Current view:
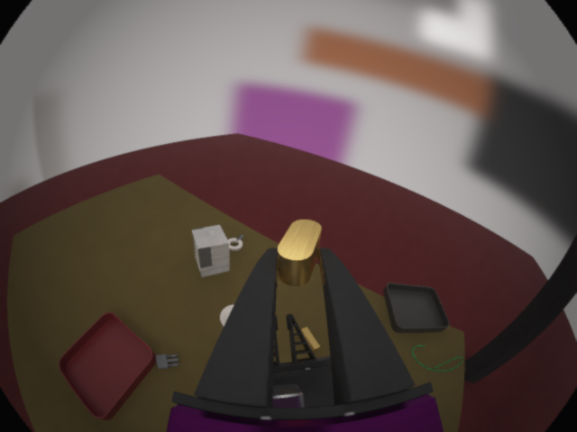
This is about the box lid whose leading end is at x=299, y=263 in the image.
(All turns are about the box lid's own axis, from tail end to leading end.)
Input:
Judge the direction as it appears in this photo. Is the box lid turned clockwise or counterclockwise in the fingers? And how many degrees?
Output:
clockwise, 19°

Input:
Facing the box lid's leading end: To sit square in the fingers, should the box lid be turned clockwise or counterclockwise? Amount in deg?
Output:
clockwise, 19°

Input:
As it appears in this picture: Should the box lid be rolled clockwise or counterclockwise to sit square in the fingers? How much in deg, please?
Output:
counterclockwise, 19°

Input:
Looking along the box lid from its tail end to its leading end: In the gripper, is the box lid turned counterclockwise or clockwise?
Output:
clockwise
